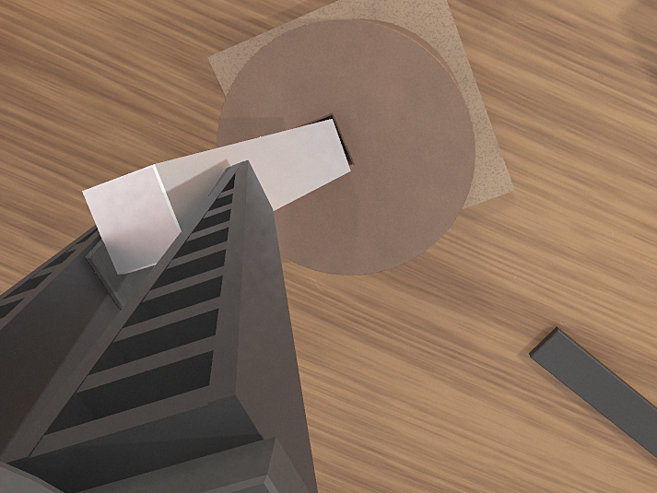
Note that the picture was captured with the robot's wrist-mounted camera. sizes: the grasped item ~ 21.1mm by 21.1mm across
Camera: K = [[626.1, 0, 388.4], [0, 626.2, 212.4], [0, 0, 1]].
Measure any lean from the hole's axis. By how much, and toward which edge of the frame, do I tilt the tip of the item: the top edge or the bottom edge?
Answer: 3.3° toward the top edge
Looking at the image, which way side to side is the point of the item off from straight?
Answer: Right
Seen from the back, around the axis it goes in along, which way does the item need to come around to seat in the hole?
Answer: Counterclockwise
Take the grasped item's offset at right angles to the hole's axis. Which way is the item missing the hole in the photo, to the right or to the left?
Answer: It's missing it to the right.
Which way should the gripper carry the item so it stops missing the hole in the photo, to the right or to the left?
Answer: It should carry it to the left.
